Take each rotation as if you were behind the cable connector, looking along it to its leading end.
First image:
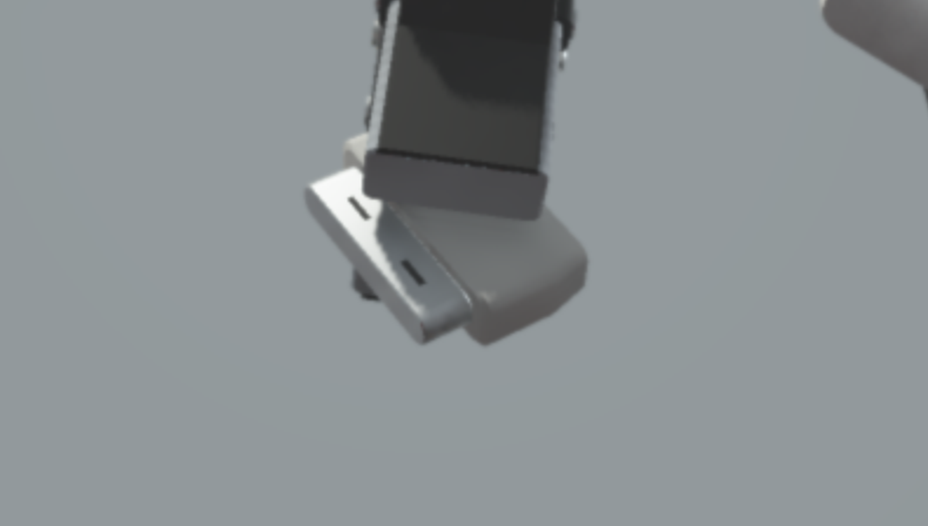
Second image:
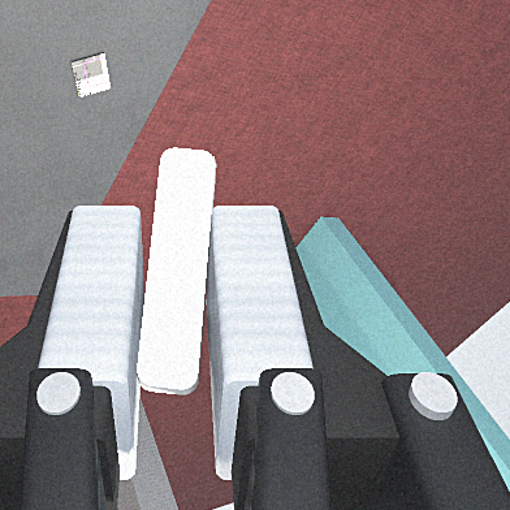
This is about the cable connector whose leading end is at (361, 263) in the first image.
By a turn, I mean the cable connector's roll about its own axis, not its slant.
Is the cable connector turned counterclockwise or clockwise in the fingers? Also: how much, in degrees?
Clockwise, 6°
